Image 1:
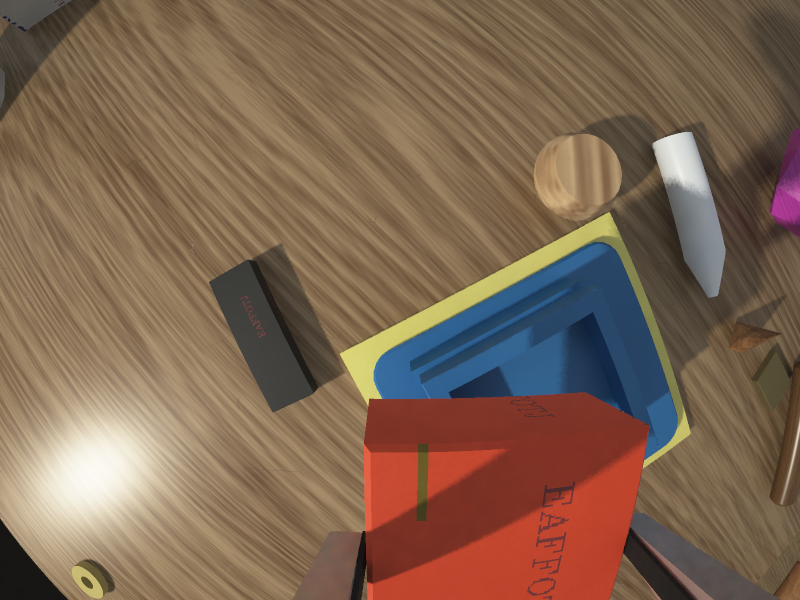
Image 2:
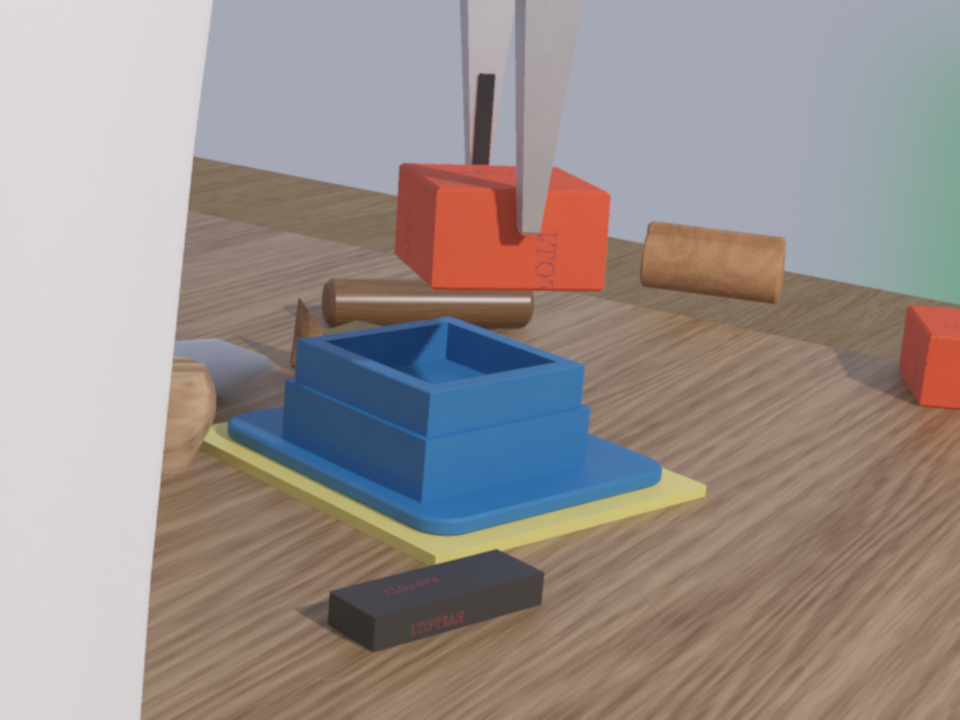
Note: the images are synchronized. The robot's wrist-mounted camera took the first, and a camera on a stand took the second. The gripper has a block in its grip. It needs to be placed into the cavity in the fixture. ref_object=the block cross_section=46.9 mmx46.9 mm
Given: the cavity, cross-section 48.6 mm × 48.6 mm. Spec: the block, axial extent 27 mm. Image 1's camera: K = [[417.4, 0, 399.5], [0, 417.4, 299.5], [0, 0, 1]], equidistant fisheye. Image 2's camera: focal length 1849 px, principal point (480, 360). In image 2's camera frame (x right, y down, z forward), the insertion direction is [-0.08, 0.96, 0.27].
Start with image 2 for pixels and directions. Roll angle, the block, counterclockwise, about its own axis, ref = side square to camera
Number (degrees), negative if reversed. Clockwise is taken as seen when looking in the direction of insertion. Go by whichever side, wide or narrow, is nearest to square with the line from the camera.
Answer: 16

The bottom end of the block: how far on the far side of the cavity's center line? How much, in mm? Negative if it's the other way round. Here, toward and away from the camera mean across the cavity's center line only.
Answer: -26

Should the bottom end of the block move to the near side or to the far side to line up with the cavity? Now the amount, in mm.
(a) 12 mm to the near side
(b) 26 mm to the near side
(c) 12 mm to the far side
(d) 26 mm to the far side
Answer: d

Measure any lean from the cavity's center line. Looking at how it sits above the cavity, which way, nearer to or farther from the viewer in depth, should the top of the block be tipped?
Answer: Toward the viewer

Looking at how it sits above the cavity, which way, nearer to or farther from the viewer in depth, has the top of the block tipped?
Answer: Away from the viewer

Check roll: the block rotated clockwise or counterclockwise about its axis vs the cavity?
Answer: Clockwise

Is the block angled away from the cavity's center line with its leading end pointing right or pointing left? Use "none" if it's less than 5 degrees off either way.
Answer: none

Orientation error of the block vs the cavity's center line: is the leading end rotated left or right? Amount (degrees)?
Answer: Right, 1 degree

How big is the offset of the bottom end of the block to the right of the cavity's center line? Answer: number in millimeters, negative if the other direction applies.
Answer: 14
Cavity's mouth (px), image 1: (555, 421)
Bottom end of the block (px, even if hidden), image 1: (476, 495)
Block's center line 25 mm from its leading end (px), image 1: (506, 560)
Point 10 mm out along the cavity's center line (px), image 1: (567, 432)
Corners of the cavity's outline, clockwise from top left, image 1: (448, 392), (593, 312), (642, 442), (514, 518)
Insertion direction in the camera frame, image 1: [0.01, -0.04, 1.00]
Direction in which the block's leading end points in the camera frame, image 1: [-0.04, -0.03, 1.00]
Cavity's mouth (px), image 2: (440, 351)
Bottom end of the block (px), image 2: (495, 274)
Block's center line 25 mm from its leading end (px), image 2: (501, 183)
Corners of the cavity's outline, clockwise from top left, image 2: (324, 341), (448, 322), (557, 362), (432, 384)
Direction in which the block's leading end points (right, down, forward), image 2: [-0.06, 0.97, 0.23]
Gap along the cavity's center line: 31 mm
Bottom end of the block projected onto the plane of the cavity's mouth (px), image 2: (486, 380)
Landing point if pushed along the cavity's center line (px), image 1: (459, 445)
